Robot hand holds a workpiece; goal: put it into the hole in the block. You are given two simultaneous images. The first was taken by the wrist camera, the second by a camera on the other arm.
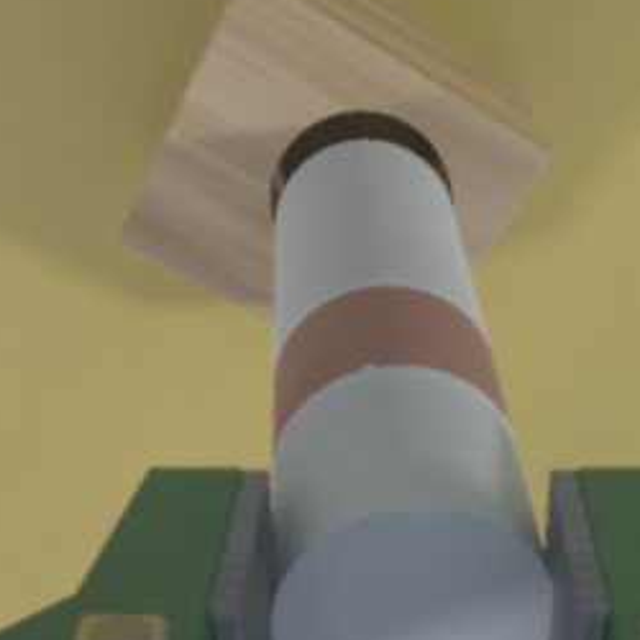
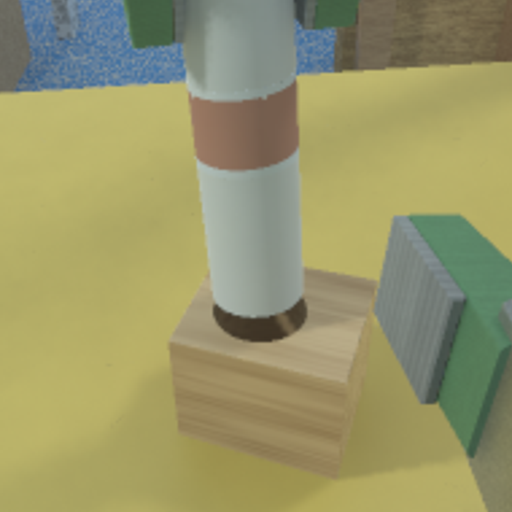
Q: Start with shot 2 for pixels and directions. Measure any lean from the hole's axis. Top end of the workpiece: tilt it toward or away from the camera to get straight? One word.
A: toward
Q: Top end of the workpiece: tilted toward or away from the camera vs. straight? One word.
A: away
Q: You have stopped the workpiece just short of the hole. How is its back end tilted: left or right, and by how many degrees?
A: Left, 3°
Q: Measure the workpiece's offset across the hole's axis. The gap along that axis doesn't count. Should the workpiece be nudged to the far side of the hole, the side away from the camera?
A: No
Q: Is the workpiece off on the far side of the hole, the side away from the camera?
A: Yes
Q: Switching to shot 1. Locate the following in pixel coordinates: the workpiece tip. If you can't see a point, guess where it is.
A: x=364, y=225
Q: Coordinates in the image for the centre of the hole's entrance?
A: x=361, y=204
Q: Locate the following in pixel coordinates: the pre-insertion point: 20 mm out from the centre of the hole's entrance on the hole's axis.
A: x=362, y=250
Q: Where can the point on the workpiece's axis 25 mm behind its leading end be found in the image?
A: x=374, y=300
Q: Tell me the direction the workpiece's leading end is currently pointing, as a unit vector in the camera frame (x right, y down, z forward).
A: [-0.08, -0.62, 0.78]
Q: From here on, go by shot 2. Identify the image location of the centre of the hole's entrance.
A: x=259, y=309
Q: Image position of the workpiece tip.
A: x=257, y=291
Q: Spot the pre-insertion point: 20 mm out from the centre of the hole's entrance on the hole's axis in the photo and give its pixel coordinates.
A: x=259, y=258
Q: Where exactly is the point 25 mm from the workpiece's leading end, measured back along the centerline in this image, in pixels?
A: x=252, y=221
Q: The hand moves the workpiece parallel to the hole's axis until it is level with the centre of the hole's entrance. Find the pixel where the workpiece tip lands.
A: x=257, y=307
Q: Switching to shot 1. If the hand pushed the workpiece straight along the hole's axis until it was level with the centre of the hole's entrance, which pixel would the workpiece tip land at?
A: x=364, y=211
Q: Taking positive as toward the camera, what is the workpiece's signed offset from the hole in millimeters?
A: -1.1 mm
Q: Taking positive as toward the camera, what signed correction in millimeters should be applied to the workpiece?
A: +1.1 mm
